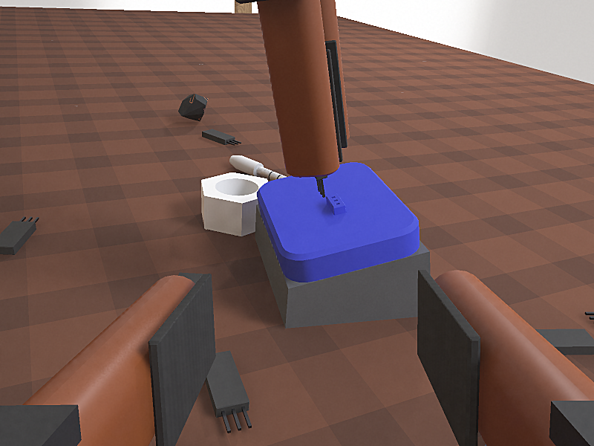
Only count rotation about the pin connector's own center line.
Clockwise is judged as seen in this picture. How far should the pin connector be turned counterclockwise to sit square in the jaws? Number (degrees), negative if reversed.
-26
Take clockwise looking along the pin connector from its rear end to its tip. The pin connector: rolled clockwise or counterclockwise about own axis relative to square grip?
Counterclockwise
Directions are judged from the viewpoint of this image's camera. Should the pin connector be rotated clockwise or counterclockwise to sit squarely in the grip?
Clockwise
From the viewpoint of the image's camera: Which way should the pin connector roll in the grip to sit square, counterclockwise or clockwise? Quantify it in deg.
Clockwise, 26 degrees
